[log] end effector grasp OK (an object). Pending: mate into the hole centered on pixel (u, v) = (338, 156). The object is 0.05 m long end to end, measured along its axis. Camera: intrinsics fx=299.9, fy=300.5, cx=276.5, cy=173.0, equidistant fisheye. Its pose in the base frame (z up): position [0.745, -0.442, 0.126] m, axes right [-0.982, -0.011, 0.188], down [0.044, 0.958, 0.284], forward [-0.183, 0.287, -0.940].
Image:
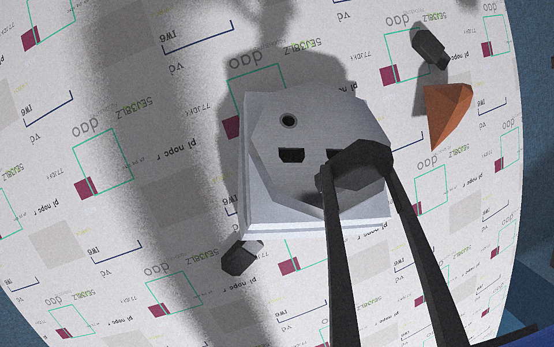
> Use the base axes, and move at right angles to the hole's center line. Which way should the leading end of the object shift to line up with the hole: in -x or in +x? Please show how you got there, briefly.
Move right ≈ 16.7 mm, along [-0.99, 0.10, 0.04]
Move down in the image ≈ -29.4 mm, along [0.11, 0.78, 0.61]
x: 16.7 × -0.99 + -29.4 × 0.11 = -19.8 mm
Answer: -x
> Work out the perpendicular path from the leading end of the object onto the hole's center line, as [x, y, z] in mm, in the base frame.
[-19.7, -21.3, -17.3]
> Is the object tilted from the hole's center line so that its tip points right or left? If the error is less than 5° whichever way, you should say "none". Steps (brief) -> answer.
Tip at (326, 186)
50 mm back along its center line: (382, 151)
If it were straight, that would be at (358, 153)
The difference has a component of 28.1 px right
At about 1.69 px/mm, that's 28.1 / 1.69 = 16.6 mm
Its tail end leans asin(16.6 / 50) = 19° that way, so its tip points left
Answer: Left
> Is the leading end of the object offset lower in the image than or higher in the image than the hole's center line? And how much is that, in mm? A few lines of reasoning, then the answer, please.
Tip at (326, 186), hole at (338, 156)
Gap along the axis ≈ 13.7 mm
Pushed straight in, it lands at (319, 192)
Its miss has a component of 38.5 px down in the image
Scale that way ≈ 1.31 px/mm
Offset = 38.5 / 1.31 = 29.4 mm
Answer: Lower, 29.4 mm
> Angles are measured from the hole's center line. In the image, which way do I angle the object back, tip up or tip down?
Tip up
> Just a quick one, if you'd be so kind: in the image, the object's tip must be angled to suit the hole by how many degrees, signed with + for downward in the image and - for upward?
-5°
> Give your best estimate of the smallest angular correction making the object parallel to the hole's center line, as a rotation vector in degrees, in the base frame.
[-3, 16, 12]
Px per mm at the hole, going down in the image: 1.2
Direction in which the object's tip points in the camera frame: [-0.50, 0.40, 0.77]
